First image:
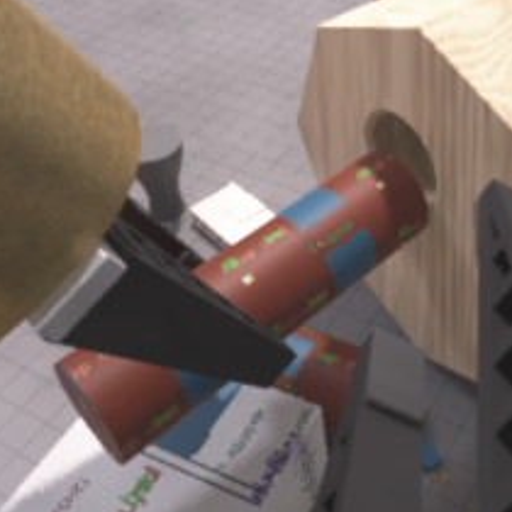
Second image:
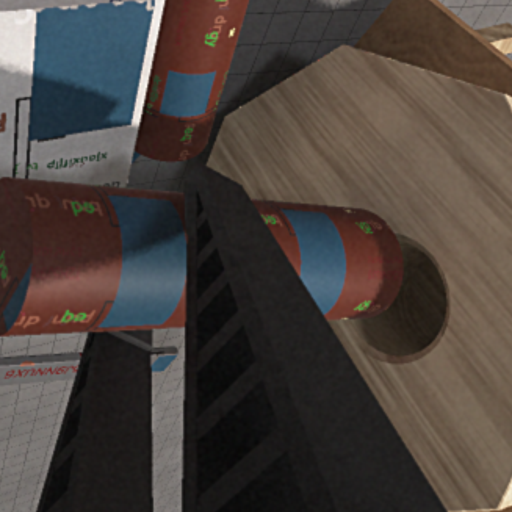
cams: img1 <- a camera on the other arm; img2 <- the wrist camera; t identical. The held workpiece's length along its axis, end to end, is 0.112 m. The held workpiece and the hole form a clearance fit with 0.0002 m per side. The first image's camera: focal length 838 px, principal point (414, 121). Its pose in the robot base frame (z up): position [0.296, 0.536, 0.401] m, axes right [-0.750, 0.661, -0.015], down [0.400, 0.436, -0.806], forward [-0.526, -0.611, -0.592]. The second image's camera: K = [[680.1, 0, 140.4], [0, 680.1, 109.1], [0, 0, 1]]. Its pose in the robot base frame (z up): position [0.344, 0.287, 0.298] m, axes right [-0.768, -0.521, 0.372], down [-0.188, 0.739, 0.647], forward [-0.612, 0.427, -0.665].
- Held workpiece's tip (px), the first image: (394, 192)
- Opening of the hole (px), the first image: (399, 159)
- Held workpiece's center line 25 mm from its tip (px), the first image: (338, 233)
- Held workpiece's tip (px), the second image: (356, 262)
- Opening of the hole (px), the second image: (388, 296)
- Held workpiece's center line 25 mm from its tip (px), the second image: (296, 261)
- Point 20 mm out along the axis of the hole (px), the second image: (347, 295)
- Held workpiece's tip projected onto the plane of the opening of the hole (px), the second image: (361, 262)
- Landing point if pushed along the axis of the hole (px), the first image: (401, 188)
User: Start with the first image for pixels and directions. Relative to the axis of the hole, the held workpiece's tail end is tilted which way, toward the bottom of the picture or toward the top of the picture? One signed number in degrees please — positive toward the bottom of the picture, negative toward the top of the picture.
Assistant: +5
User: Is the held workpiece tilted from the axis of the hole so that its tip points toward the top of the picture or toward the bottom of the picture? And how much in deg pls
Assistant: Up, 5°
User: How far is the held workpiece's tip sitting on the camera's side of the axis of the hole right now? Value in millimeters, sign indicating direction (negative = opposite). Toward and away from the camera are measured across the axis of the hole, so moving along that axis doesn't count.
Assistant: -8.7
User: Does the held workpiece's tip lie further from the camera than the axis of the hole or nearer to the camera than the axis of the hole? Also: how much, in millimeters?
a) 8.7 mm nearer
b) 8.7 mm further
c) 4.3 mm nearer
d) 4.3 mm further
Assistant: b
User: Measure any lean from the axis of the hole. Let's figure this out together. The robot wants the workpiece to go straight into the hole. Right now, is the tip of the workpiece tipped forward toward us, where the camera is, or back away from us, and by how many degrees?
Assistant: Back away from us, 2 degrees.
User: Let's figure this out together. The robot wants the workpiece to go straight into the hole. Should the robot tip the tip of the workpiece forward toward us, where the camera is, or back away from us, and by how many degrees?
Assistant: Forward toward us, 2 degrees.
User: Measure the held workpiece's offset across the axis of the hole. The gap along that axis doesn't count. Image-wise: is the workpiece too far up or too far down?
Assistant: Too far down
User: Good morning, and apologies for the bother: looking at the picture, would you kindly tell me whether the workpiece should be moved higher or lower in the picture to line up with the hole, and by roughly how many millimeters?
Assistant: Higher, by 8.6 mm
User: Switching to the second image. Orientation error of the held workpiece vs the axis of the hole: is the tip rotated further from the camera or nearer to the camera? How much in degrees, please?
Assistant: Nearer, 5°
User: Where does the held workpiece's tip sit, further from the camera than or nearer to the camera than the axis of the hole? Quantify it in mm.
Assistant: Further, 8.3 mm
